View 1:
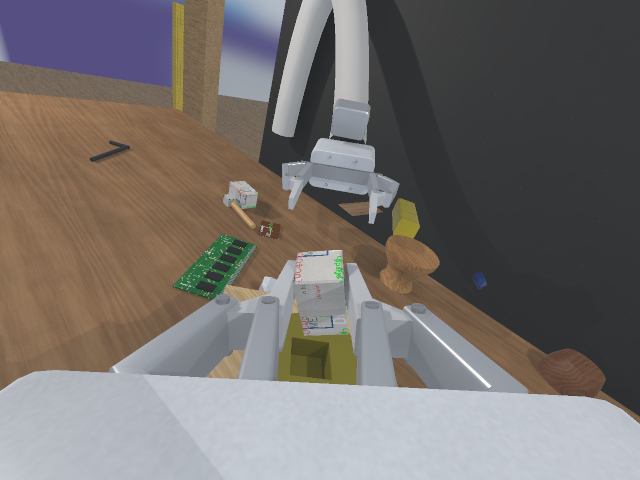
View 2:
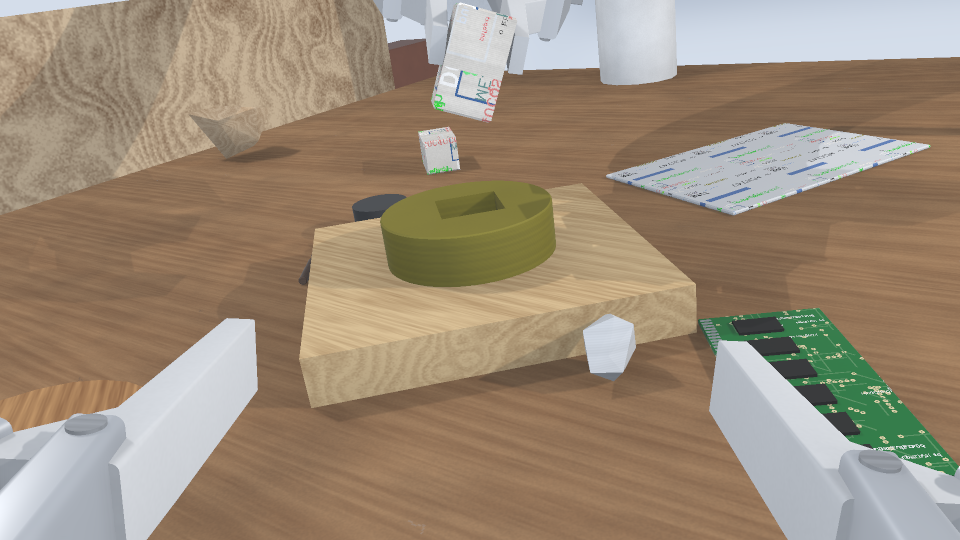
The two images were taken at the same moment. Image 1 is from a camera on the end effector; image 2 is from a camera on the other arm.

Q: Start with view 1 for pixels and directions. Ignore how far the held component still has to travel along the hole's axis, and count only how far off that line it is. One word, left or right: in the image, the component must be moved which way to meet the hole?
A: right
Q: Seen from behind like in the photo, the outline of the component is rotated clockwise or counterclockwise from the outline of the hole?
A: clockwise
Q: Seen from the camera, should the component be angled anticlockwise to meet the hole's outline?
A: Yes
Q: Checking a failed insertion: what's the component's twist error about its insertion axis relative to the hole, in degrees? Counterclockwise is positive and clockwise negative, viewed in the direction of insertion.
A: -4°
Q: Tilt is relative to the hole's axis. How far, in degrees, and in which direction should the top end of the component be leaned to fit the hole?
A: 20° to the right
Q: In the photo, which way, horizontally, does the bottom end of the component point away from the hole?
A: Right
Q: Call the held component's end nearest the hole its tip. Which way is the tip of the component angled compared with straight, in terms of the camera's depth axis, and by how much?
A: Away from the camera, 11°
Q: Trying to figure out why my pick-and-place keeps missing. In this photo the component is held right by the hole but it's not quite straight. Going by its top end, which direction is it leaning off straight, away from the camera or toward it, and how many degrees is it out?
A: Toward the camera, 11°
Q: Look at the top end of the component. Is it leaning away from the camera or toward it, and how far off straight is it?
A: Toward the camera, 11 degrees
